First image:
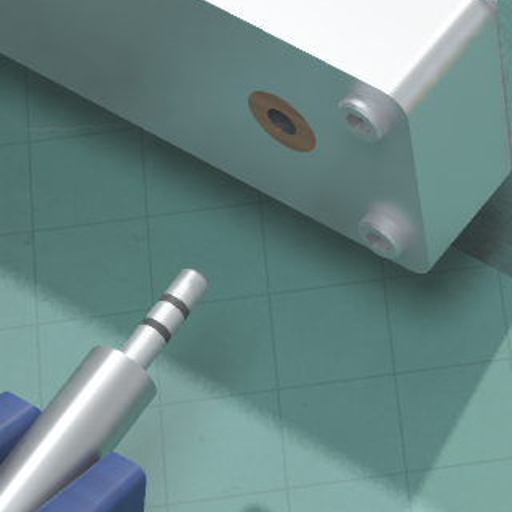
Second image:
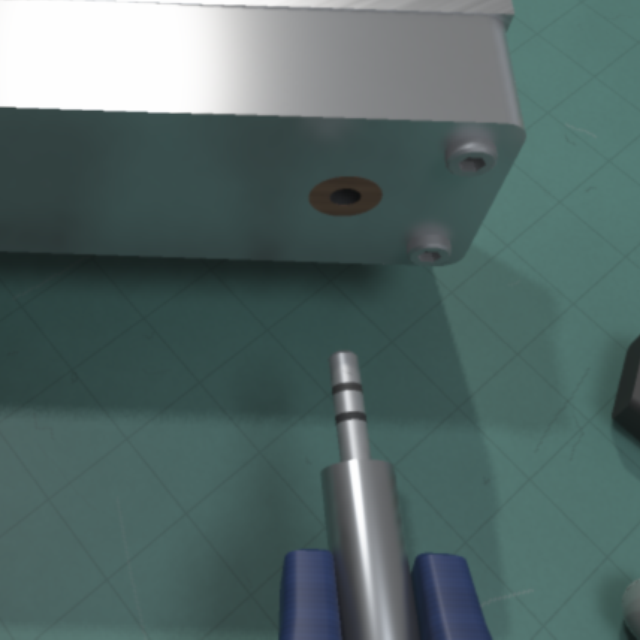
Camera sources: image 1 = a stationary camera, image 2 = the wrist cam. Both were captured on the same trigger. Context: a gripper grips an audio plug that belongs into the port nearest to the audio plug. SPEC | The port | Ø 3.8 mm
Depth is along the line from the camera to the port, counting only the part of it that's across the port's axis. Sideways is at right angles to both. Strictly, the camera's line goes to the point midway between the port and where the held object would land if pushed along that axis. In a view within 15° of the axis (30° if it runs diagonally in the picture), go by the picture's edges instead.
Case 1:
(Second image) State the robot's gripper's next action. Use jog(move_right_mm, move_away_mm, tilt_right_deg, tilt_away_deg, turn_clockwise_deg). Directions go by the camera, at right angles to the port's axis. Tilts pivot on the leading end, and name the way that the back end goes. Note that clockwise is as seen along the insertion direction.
jog(1.5, -8.5, -4, -1, 0)
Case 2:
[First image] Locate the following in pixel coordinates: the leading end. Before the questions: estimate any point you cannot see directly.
x=197, y=276
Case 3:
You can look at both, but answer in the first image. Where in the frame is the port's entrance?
x=282, y=121
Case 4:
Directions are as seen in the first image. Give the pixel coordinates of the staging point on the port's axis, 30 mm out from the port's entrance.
x=109, y=316
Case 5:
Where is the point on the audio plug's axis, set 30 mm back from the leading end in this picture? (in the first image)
x=35, y=486
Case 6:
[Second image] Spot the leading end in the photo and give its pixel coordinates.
x=342, y=354
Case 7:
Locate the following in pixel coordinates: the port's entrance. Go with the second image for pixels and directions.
x=345, y=196
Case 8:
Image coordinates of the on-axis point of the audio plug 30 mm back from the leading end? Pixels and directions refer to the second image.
x=377, y=626
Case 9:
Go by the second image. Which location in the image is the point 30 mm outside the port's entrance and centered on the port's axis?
x=361, y=437
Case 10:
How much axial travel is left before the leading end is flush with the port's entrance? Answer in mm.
16.9 mm
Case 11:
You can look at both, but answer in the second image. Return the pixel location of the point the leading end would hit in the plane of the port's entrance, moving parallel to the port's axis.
x=335, y=232
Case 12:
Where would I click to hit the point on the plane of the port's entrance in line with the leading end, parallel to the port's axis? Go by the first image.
x=291, y=169
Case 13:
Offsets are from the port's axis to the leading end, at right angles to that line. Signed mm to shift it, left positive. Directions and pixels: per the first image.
4.2 mm
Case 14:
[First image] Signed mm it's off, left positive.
-4.2 mm
